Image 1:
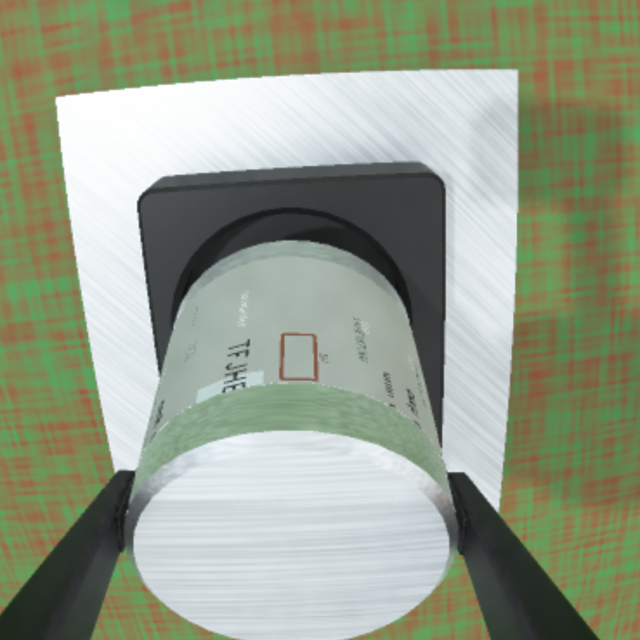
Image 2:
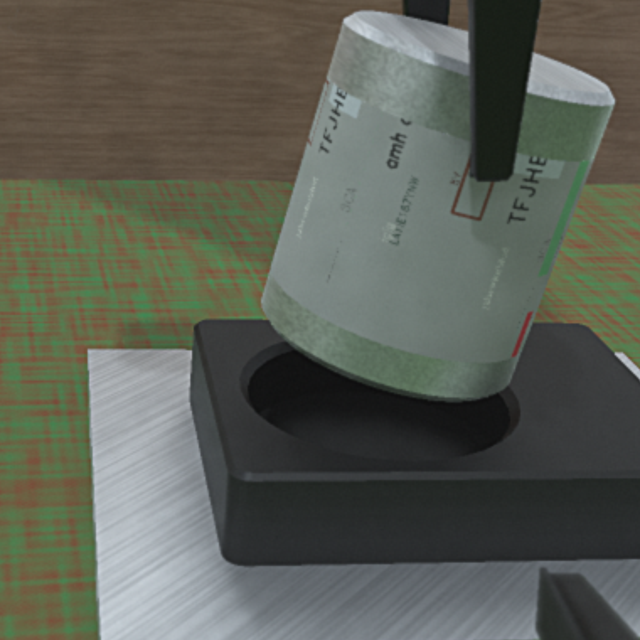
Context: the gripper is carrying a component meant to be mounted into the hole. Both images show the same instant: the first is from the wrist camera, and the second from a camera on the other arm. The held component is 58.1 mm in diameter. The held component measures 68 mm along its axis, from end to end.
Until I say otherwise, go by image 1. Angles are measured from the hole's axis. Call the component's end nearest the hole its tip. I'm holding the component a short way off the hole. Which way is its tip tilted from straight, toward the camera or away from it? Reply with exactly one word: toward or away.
toward

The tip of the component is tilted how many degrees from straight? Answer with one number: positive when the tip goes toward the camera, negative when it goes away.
+11.1°
